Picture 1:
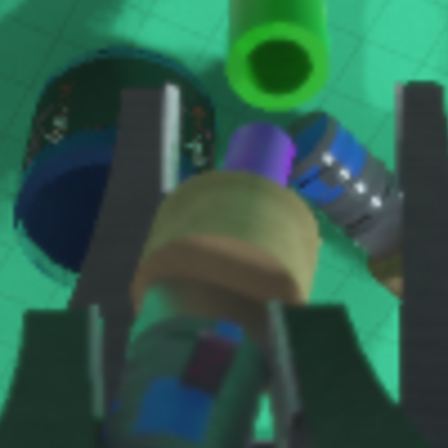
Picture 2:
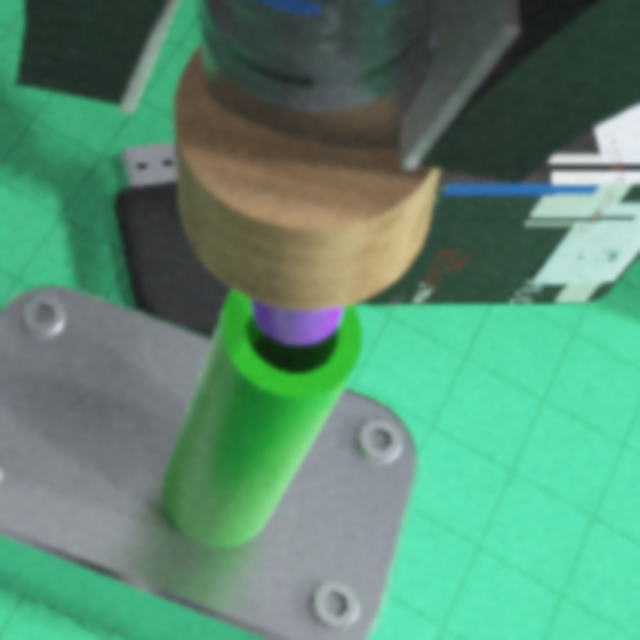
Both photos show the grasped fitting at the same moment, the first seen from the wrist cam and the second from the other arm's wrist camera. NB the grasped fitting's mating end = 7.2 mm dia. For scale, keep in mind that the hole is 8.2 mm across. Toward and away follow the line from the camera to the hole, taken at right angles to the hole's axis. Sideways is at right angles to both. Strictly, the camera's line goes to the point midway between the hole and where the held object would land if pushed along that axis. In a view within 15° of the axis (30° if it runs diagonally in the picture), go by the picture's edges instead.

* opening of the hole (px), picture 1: x=278, y=67
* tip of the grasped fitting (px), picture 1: x=262, y=147
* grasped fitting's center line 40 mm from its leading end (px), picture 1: x=194, y=381
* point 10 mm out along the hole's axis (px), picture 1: x=279, y=114
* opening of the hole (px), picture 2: x=292, y=329
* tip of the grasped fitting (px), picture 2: x=296, y=304
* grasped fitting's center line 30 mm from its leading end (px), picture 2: x=310, y=93
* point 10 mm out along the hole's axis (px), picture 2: x=315, y=279
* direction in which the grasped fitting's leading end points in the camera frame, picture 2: [0.07, 0.56, 0.82]
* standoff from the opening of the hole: 12 mm
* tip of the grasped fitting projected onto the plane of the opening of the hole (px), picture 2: x=270, y=362
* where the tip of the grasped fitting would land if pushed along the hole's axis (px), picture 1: x=261, y=89

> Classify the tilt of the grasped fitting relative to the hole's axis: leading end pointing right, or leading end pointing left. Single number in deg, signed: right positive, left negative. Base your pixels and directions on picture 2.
9

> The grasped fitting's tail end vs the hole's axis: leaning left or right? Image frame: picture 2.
left

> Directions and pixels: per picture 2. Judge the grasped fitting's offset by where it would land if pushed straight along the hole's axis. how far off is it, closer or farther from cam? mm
closer, 4 mm

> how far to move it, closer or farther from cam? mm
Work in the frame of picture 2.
farther, 4 mm

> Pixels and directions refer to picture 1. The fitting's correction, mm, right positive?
2 mm

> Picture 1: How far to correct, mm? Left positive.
-2 mm
